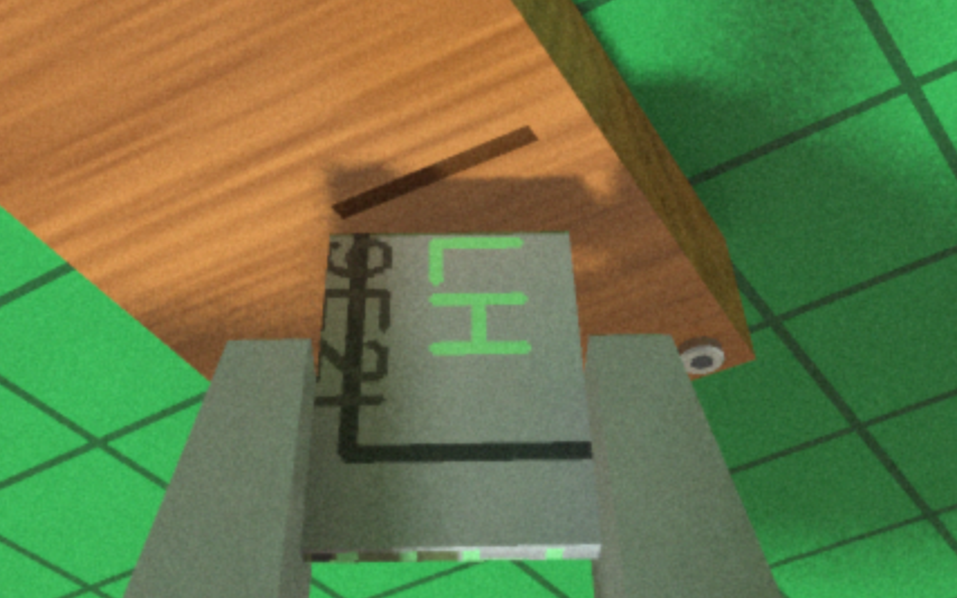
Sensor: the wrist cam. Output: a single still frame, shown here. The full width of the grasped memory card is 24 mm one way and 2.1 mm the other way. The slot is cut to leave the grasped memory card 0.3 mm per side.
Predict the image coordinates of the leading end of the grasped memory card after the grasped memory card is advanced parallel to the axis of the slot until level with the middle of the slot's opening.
(448, 167)
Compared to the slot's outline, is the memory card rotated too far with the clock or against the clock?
with
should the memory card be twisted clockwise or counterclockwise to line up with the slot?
counterclockwise
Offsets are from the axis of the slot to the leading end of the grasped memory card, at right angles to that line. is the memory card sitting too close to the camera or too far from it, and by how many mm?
too close to the camera, 1 mm
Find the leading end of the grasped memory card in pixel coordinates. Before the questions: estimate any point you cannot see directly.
(449, 237)
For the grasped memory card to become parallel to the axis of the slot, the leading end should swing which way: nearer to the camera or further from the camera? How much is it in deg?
1° further
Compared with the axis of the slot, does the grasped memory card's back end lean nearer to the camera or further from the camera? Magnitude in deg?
1° further
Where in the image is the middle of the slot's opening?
(432, 173)
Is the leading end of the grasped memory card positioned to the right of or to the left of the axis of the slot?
Right
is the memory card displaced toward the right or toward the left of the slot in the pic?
toward the right
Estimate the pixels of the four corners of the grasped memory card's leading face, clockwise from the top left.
(329, 232), (568, 229), (567, 243), (331, 245)
